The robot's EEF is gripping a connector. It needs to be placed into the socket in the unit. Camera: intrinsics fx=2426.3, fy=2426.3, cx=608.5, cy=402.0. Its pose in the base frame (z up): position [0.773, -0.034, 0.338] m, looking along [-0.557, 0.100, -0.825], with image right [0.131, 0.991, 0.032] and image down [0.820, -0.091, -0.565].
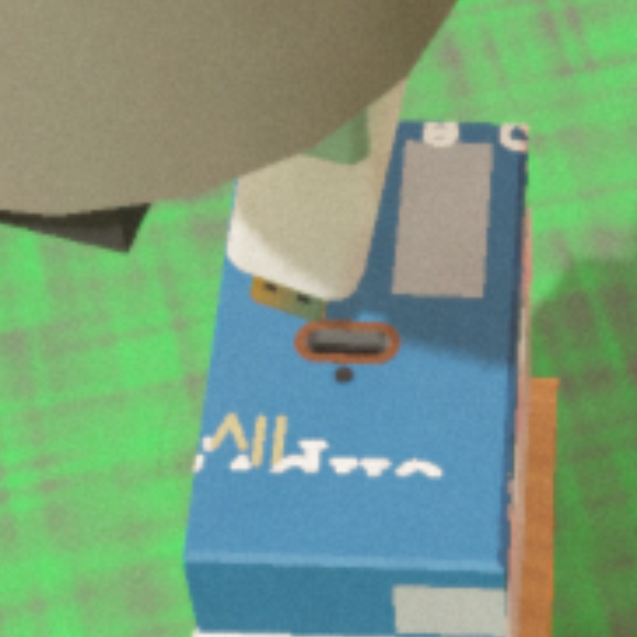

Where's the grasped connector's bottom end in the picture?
(287, 305)
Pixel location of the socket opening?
(347, 342)
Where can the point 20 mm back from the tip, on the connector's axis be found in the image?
(312, 174)
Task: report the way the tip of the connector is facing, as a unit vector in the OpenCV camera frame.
[-0.22, 0.62, 0.75]
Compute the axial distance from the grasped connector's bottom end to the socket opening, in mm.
6 mm
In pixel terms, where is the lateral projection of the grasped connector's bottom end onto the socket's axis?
(343, 306)
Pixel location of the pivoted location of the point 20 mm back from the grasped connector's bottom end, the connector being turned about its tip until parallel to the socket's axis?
(271, 184)
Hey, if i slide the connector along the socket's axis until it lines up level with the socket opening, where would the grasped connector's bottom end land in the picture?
(291, 341)
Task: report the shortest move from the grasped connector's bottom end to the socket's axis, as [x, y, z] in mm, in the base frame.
[0.8, 5.9, 0.0]
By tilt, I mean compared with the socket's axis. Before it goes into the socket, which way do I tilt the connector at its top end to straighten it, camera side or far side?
Camera side
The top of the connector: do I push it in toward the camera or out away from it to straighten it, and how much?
In toward the camera, 3.2 degrees
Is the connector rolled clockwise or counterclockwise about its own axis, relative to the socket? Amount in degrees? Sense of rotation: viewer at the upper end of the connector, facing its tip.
clockwise, 14.1 degrees
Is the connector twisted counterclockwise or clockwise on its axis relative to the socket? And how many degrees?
clockwise, 14.1 degrees
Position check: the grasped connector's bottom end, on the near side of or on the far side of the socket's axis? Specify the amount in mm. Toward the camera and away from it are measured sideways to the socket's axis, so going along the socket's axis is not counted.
far side, 1 mm
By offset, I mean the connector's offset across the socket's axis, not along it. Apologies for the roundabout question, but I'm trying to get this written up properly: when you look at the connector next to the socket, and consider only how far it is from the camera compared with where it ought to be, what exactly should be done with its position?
Move it closer to the camera
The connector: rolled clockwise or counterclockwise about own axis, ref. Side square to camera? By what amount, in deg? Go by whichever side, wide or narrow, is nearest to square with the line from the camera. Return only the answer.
clockwise, 11.3 degrees
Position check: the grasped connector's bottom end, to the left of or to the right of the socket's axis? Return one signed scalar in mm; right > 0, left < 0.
-6
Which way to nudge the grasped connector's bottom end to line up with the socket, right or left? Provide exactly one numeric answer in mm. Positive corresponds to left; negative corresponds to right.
-6
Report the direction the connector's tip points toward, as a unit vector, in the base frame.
[0.06, -0.20, -0.98]
